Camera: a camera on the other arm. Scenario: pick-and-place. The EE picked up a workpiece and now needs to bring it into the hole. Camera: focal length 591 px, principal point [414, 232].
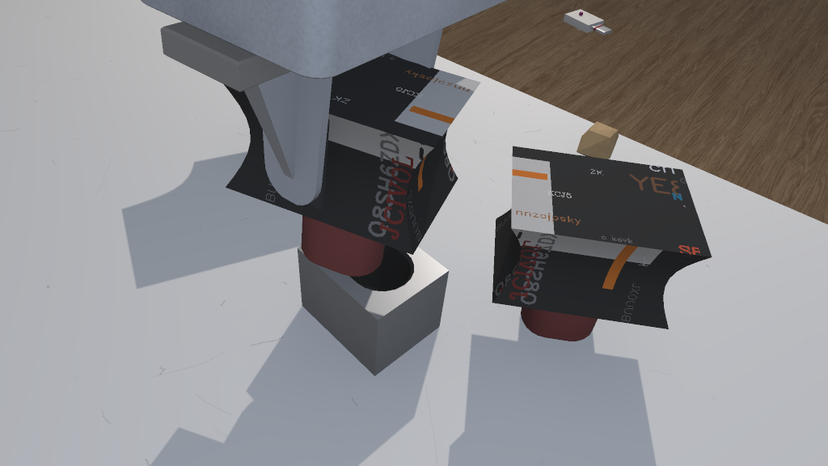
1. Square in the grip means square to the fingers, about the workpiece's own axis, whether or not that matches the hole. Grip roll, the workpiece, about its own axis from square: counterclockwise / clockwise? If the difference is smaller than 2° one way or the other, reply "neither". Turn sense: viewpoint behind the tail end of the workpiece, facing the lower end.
counterclockwise
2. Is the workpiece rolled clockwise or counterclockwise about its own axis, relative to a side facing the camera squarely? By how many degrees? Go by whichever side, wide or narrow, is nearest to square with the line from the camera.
clockwise, 22°
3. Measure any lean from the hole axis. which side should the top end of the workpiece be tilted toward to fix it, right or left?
left
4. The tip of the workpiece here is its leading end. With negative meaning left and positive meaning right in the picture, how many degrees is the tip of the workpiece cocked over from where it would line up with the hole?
-4°
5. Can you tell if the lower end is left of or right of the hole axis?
left
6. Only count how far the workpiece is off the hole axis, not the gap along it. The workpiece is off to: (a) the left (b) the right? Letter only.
a
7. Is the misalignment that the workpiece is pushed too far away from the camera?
No
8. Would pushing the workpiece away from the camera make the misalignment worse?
No
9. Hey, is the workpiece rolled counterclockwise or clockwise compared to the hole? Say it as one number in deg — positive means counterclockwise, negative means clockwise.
25
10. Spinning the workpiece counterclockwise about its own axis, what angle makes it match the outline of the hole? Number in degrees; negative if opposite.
-25
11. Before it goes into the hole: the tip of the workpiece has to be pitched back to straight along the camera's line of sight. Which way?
Away from the lens
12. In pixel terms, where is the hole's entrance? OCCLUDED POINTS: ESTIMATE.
[372, 259]
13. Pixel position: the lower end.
[341, 253]
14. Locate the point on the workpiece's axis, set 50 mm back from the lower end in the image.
[354, 121]
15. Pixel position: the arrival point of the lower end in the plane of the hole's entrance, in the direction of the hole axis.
[341, 261]
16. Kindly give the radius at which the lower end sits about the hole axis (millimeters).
11 mm
